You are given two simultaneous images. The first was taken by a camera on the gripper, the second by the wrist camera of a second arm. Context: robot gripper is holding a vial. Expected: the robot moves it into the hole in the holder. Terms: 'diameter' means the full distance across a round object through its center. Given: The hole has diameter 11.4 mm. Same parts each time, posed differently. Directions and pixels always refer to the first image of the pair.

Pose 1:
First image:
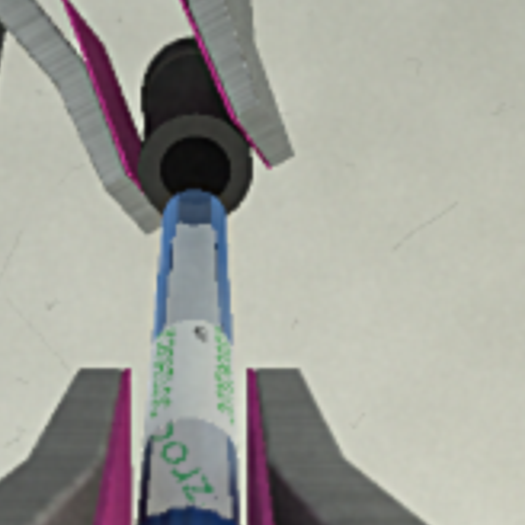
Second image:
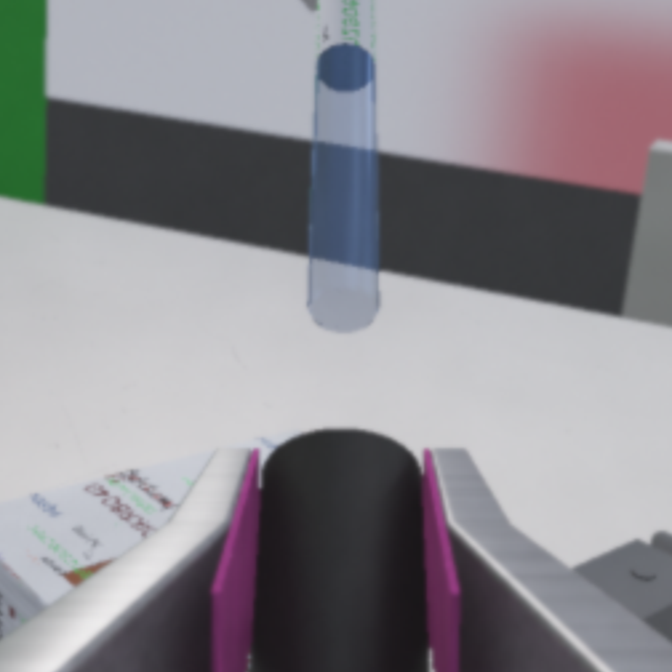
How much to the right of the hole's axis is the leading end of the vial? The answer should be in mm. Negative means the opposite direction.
0.0
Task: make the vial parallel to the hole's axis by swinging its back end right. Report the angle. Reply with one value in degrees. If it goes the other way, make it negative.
0
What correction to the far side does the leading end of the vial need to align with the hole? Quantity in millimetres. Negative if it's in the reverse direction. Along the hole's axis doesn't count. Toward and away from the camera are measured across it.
0.0
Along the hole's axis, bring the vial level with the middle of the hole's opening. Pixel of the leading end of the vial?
[195, 170]

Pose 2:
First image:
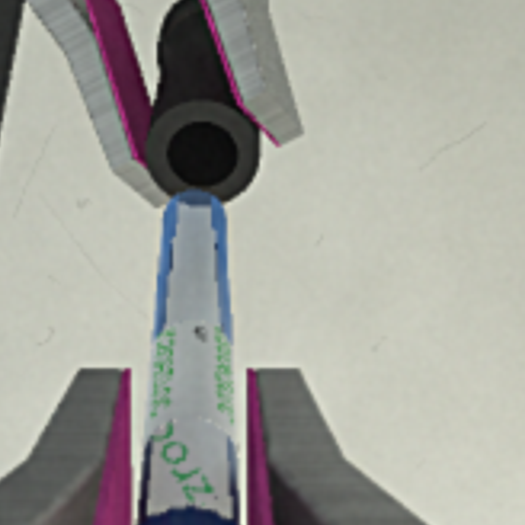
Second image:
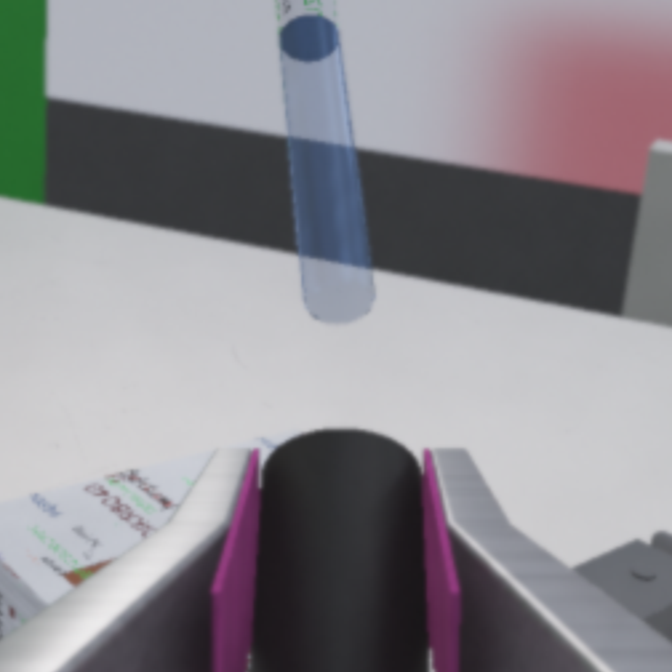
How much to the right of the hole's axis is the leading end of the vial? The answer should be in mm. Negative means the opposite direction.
-0.1
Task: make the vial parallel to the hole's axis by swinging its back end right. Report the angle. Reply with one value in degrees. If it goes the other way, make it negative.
-2
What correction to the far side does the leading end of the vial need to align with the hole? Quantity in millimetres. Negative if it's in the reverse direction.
0.9
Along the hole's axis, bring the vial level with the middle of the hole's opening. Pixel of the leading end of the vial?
[202, 149]

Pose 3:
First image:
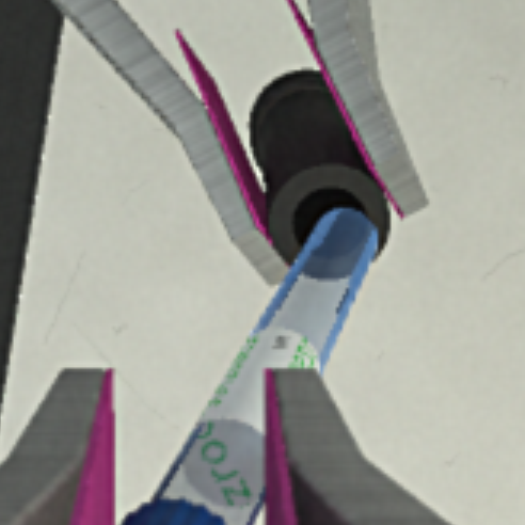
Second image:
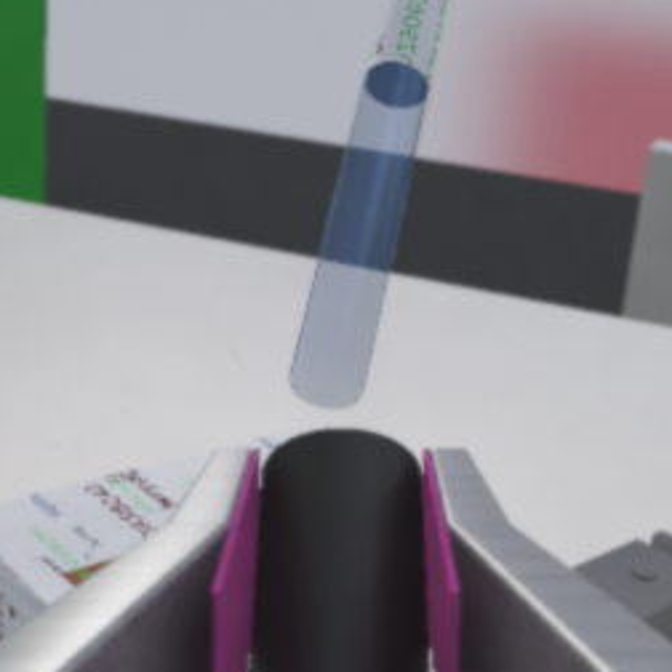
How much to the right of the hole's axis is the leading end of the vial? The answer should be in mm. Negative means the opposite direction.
1.9
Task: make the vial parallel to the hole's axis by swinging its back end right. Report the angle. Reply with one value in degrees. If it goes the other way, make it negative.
13
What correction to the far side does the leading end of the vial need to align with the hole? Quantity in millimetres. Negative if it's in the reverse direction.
1.3
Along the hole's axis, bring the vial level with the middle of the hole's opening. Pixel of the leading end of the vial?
[340, 211]

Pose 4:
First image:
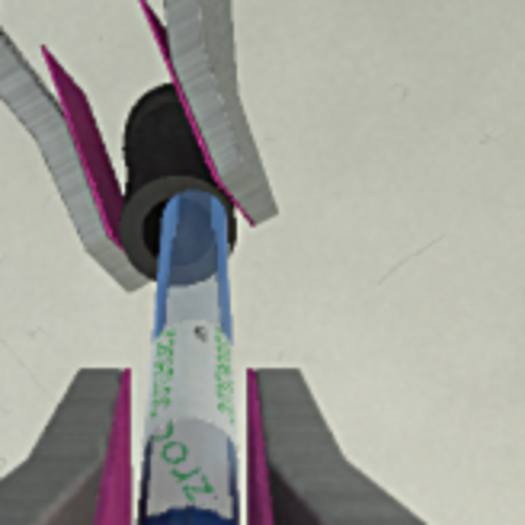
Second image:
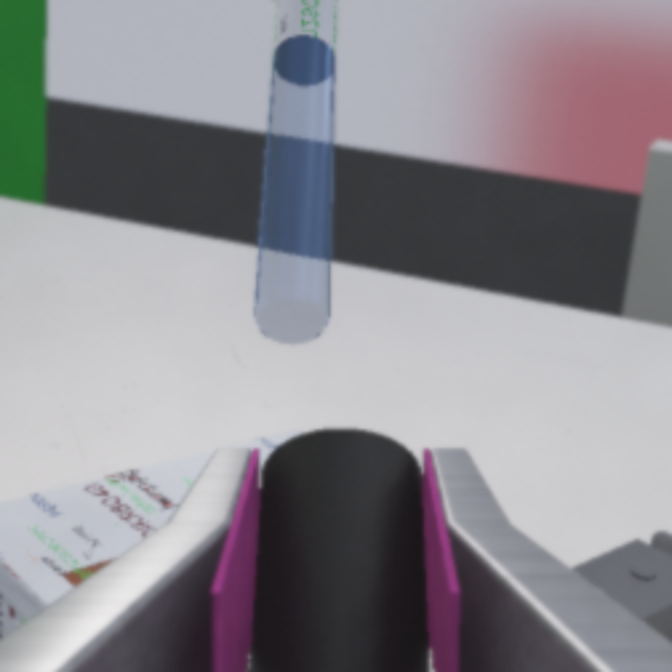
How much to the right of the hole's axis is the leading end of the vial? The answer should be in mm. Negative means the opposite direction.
2.4
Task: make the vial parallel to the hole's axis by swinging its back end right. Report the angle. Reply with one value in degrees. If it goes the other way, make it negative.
1
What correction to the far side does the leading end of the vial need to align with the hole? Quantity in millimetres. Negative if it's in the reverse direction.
8.2
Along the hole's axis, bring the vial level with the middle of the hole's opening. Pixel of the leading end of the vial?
[194, 181]

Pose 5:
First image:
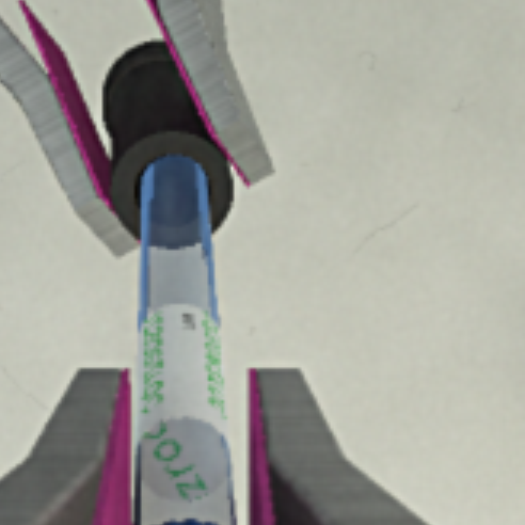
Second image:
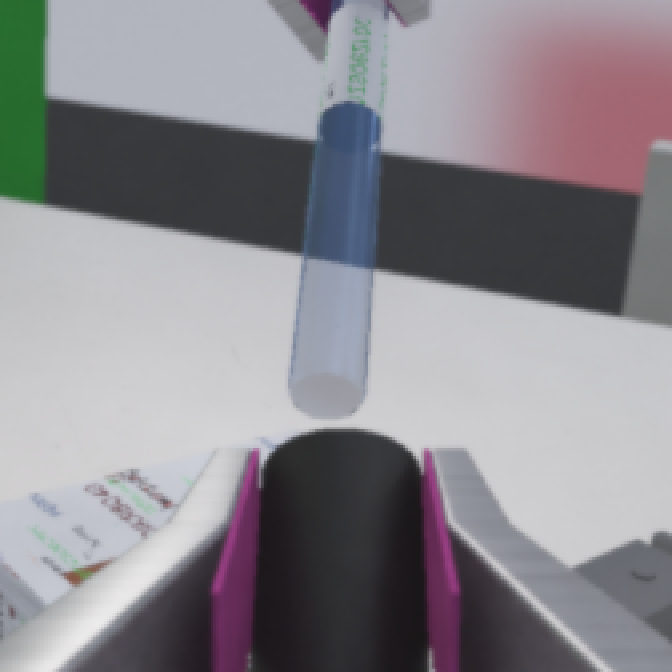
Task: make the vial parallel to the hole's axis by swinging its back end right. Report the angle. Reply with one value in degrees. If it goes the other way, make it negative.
2
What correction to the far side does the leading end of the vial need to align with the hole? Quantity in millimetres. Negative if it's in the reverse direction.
3.9
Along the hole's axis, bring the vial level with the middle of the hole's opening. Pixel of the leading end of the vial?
[171, 165]

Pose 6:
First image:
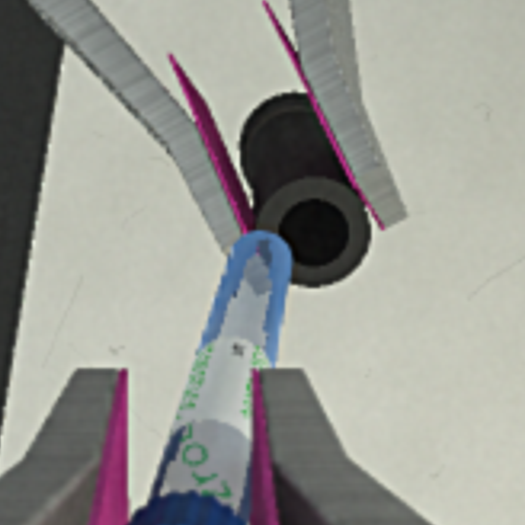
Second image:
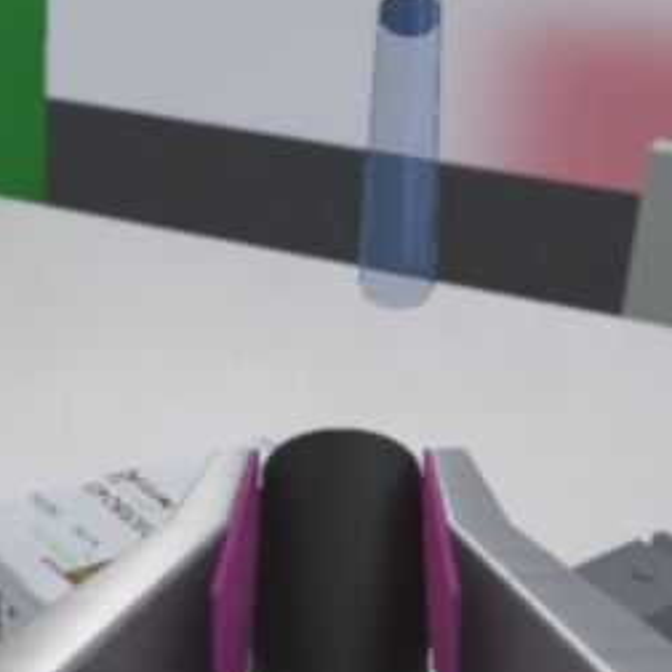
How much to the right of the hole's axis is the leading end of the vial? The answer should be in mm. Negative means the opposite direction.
-8.6
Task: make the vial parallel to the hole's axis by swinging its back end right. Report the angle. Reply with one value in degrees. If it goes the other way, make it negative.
5
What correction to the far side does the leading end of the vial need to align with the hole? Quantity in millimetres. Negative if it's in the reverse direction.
4.5
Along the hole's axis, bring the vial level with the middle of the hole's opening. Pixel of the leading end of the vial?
[255, 215]
